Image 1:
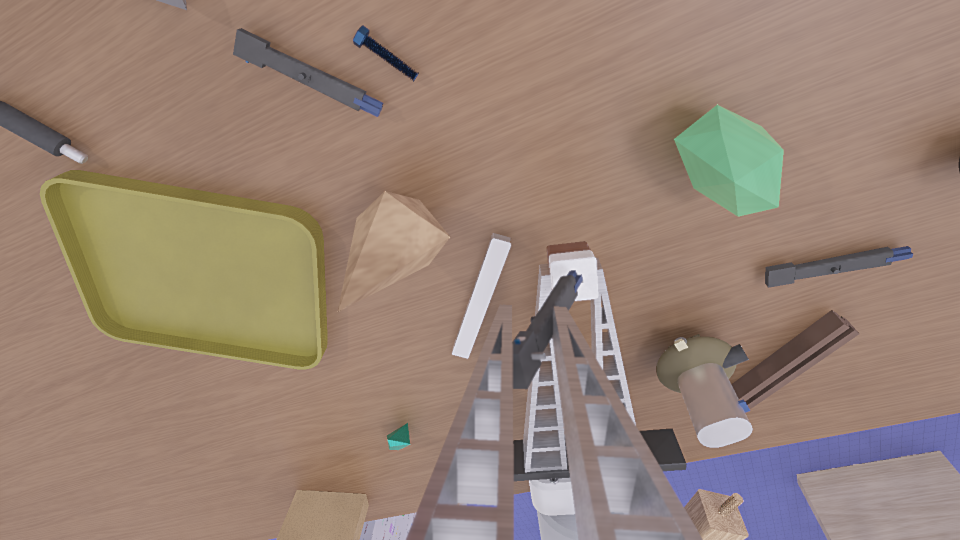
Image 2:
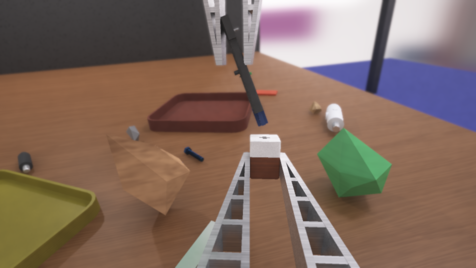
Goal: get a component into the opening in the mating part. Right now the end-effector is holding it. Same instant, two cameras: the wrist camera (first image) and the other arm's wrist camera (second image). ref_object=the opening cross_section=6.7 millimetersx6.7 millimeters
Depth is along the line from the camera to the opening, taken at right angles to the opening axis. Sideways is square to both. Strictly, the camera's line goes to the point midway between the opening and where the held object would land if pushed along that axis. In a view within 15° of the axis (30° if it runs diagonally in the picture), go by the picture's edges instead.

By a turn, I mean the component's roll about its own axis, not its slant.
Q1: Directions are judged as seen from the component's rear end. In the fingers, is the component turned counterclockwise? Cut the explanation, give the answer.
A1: yes
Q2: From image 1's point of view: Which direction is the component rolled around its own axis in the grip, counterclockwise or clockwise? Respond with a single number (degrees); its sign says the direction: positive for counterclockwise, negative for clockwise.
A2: 16
